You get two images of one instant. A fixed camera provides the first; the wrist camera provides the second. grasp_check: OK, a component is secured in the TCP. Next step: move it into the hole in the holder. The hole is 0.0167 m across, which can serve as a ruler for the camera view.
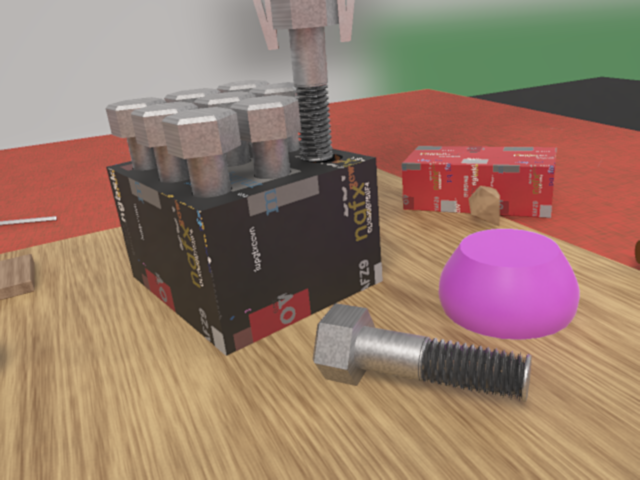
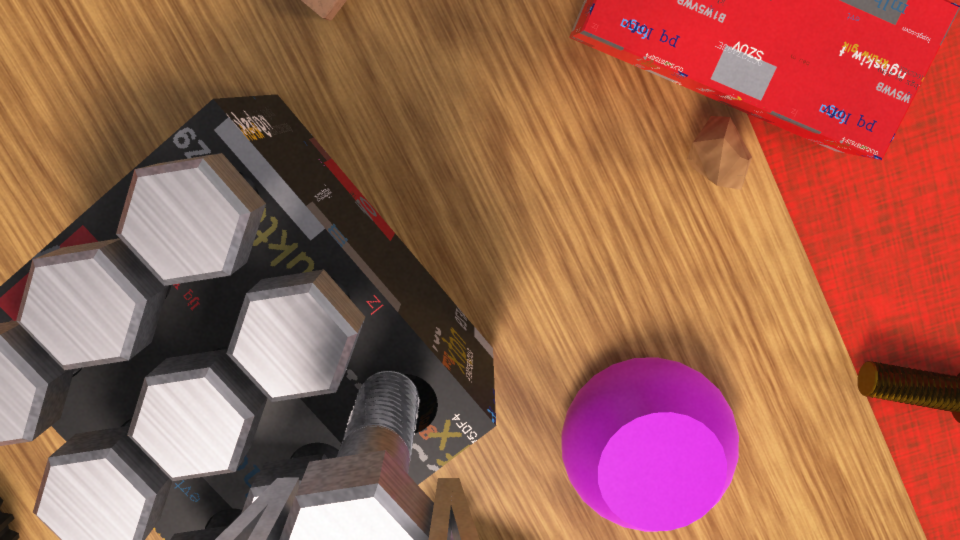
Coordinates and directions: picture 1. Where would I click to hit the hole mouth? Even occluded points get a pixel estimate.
[325, 158]
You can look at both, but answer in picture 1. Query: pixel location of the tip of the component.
[316, 157]
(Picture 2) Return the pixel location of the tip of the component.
[388, 397]
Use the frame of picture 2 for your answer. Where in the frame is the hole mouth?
[405, 404]
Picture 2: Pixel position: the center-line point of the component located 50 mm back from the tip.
[365, 494]
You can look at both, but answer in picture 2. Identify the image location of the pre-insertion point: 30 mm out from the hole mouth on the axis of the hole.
[393, 455]
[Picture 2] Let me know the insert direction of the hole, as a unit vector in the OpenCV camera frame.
[0.00, -0.22, 0.97]
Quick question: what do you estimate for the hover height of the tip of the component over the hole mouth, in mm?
0.3 mm
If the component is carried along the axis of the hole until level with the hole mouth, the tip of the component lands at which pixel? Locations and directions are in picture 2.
[389, 397]
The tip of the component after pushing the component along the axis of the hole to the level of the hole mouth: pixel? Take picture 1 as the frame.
[316, 158]
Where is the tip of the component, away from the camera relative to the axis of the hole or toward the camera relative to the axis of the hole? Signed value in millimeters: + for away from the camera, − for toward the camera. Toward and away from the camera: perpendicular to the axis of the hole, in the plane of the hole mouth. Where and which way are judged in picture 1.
2.1
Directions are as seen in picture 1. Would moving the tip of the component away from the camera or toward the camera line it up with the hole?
Toward
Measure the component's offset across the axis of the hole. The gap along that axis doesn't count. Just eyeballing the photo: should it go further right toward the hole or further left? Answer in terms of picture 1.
It should go further right.
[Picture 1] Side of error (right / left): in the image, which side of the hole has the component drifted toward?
Left
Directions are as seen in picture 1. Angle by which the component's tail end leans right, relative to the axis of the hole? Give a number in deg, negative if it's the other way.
0.8
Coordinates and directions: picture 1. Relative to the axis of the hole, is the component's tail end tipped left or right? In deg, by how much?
Right, 0.8°
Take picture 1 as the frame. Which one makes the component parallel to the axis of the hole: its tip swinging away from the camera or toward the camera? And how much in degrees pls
Toward, 0.8°
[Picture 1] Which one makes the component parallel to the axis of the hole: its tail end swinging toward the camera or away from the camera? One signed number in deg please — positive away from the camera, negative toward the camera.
0.8
